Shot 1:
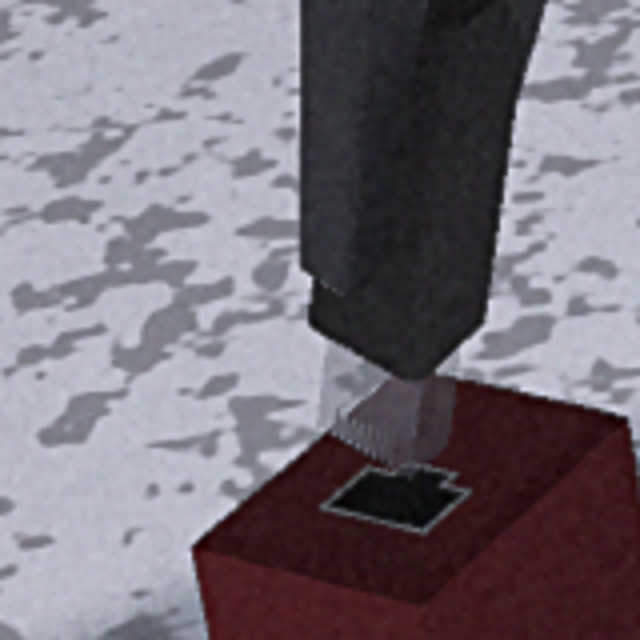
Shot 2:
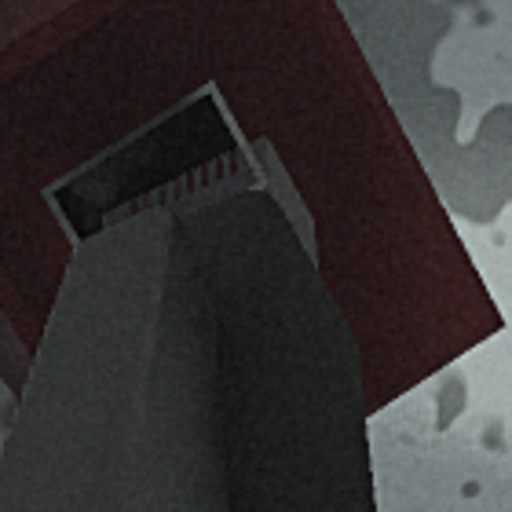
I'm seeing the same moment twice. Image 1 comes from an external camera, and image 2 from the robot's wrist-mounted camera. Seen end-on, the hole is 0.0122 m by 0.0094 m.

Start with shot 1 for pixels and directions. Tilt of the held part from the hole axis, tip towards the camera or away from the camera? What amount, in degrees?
away, 15 degrees

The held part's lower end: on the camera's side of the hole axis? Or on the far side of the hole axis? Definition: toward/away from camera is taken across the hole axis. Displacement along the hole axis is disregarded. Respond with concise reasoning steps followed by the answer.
Shot 1: tip at (381, 436), hole at (395, 499)
Shot 2: tip at (208, 215), hole at (156, 187)
Let g be the gap along the axis, d the offset away from shot 1's camera, and s the offset to the right in shot 1
s ≈ -0.2 mm
In shot 1 it looks 6.4 mm out along the axis: 0.86 g + 0.51 d = 6.4
In shot 2 it looks 3.7 mm out along the axis: 0.4 g + 0.84 d + 0.36 s = 3.7
Solving: g = 6.7 mm, d = 1.3 mm
Answer: far side

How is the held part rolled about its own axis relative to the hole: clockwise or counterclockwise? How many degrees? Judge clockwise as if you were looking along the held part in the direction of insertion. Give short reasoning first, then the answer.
Across its tip, its midline runs from (335, 410) to (428, 463)
Matched to the hole, that would run from (335, 410) to (428, 463)
So it's rolled about 0°
Answer: 0 degrees

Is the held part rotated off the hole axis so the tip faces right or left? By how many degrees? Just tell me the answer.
left, 13 degrees
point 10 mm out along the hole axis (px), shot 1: (380, 413)
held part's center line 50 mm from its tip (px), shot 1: (433, 45)
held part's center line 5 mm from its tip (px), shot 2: (209, 248)
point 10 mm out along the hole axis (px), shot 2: (205, 228)
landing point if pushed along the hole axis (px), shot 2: (175, 188)
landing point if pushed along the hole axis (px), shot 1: (392, 493)
